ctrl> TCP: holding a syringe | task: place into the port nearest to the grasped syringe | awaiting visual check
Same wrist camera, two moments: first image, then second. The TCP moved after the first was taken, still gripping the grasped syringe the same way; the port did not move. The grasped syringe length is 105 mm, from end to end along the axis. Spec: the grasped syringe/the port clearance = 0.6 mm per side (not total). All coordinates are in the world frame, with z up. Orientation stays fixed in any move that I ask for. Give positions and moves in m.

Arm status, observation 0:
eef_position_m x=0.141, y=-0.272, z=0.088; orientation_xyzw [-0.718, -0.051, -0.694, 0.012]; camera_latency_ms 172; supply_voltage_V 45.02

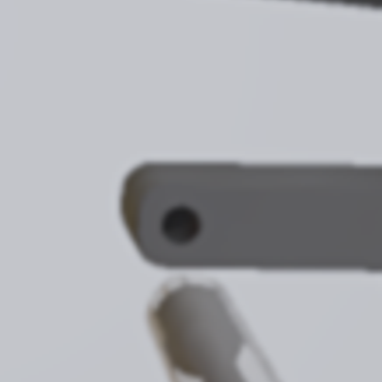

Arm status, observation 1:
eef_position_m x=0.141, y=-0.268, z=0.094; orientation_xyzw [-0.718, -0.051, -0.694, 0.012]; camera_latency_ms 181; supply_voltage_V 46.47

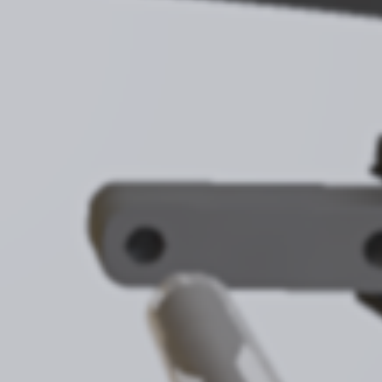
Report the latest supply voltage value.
46.47 V
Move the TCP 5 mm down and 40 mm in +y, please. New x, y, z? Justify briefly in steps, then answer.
Now at x=0.141, y=-0.268, z=0.094
Move by x=0.000, y=0.040, z=-0.005
x: 0.141 + 0.000 = 0.141
y: -0.268 + 0.040 = -0.228
z: 0.094 - 0.005 = 0.089
So: x=0.141, y=-0.228, z=0.089
